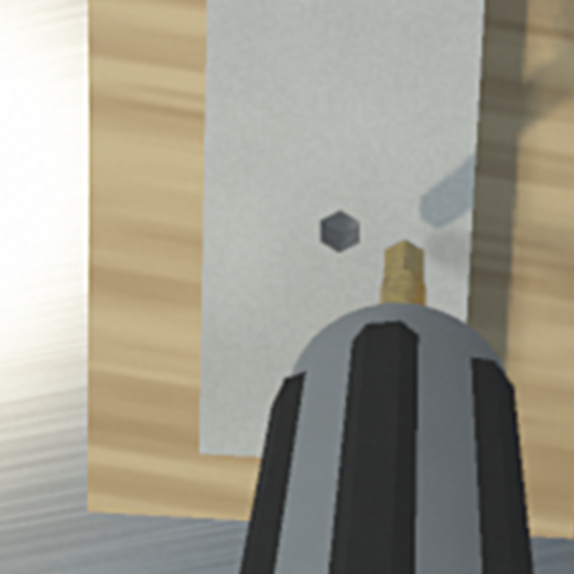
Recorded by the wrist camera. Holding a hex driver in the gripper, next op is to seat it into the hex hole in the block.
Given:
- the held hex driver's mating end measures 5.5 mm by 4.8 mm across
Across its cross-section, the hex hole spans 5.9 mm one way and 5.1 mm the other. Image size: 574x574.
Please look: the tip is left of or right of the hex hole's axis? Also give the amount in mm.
8.3 mm right

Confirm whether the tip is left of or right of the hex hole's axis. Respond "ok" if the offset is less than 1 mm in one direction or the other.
right

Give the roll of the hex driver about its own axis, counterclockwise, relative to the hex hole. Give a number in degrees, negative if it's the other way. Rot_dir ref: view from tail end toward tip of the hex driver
1

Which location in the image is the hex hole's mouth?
[339, 231]

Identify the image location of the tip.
[404, 259]

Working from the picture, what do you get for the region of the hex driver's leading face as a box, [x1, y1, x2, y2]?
[384, 239, 424, 279]

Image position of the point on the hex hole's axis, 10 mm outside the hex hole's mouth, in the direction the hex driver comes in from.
[335, 261]

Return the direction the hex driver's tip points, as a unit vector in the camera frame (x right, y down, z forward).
[0.04, -0.23, 0.97]

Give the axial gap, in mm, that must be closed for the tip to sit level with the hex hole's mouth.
8.5 mm

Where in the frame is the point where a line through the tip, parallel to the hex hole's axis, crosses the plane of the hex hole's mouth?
[405, 233]

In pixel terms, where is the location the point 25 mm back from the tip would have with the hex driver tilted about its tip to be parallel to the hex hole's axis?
[401, 347]
